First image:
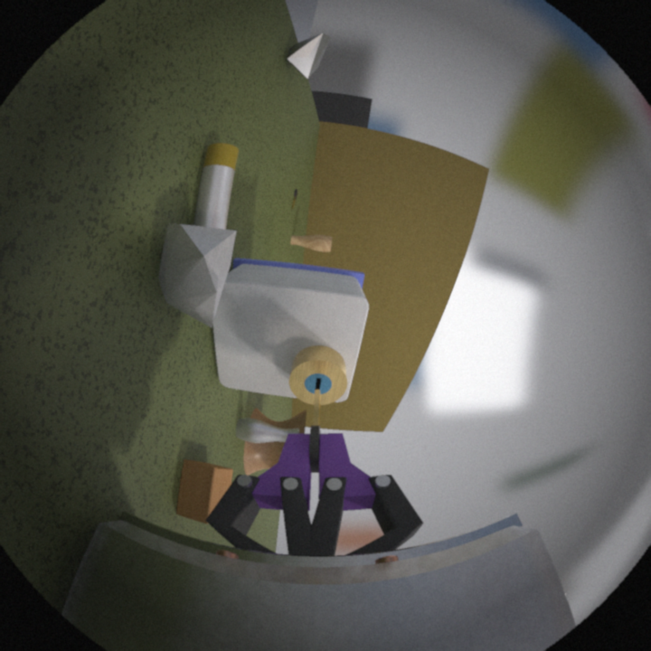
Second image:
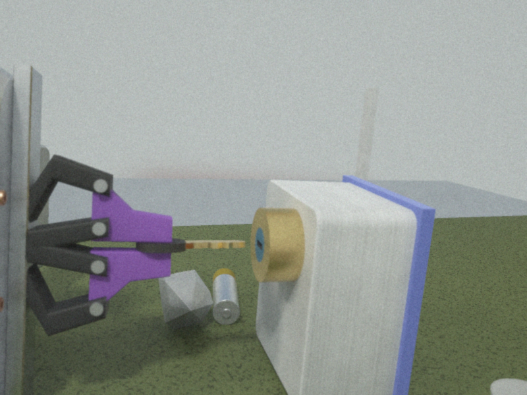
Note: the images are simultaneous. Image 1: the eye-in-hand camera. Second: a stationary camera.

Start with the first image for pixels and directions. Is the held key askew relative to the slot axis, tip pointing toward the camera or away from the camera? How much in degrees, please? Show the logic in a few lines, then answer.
If it were straight, the held key would be seen about 41° from end-on
It's seen about 45° from end-on
Its tail end leans 45 - 41 = 4° away from the camera, so its tip points toward the camera
=> Toward, 4°

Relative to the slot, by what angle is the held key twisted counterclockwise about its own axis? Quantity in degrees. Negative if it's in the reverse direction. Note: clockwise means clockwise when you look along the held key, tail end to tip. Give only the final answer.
9

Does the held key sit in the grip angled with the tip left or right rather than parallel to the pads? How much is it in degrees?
Right, 1°
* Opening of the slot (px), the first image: [318, 384]
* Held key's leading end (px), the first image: [318, 390]
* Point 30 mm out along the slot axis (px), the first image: [316, 429]
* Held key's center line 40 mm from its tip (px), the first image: [315, 464]
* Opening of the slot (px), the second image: [259, 244]
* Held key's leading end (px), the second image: [244, 244]
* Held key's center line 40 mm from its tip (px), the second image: [142, 245]
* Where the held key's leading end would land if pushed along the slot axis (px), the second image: [259, 244]
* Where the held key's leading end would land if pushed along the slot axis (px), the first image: [318, 383]
